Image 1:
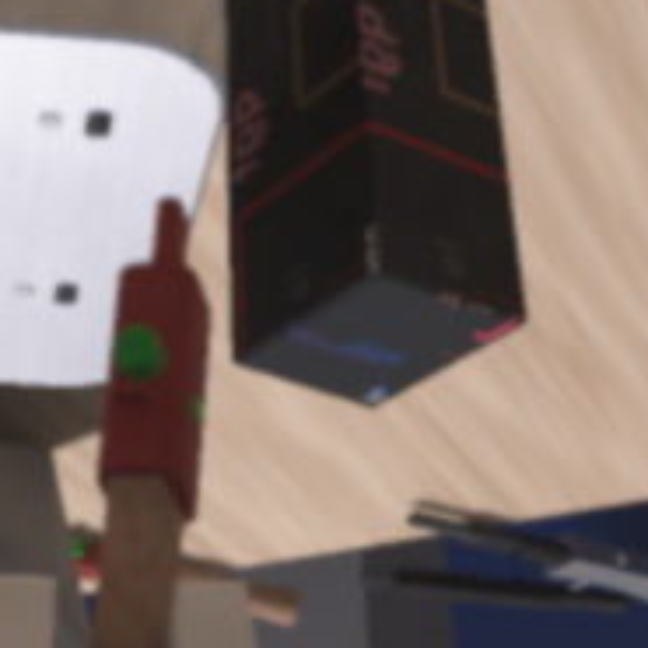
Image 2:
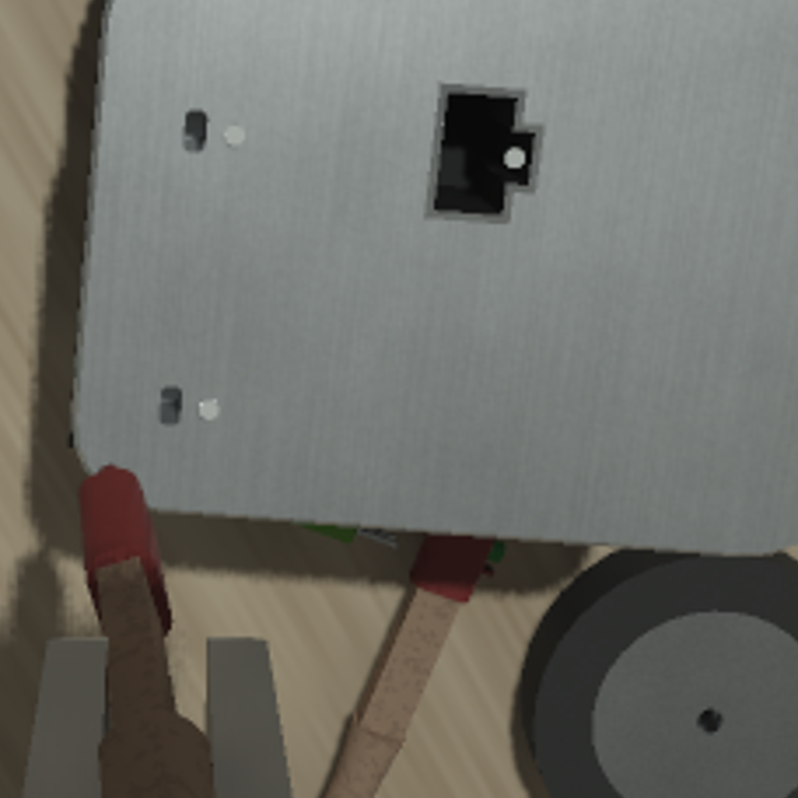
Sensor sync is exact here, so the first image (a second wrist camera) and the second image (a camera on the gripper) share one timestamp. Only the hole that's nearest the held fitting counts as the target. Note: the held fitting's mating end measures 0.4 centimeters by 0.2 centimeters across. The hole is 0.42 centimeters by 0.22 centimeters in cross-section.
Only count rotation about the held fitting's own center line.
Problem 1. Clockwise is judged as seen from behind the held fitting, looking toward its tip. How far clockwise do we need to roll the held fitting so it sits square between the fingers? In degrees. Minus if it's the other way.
+16
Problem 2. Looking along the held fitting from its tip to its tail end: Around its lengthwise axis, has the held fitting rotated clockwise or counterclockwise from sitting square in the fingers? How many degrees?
16° clockwise
